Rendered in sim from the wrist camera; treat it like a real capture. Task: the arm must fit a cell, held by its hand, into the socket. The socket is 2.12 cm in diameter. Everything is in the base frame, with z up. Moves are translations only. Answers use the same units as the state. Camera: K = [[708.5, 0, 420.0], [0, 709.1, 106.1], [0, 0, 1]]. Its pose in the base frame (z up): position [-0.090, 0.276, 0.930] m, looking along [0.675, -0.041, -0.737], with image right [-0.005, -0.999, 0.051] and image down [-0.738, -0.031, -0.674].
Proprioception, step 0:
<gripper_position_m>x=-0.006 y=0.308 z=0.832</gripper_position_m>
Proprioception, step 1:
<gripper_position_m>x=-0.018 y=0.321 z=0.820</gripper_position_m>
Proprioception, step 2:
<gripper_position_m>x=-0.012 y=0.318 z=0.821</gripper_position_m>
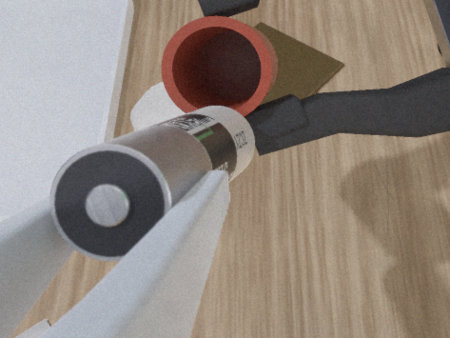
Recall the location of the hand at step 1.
x=-0.018 y=0.321 z=0.820
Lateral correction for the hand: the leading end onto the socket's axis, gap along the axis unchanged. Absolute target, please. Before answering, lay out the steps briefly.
Now at x=-0.012 y=0.318 z=0.821
Move by x=0.012 y=0.001 z=0.013
x: -0.012 + 0.012 = 0.000
y: 0.318 + 0.001 = 0.319
z: 0.821 + 0.013 = 0.834
So: x=0.000 y=0.319 z=0.834
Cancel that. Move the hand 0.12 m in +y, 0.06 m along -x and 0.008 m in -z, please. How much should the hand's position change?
x=-0.060 y=0.120 z=-0.008
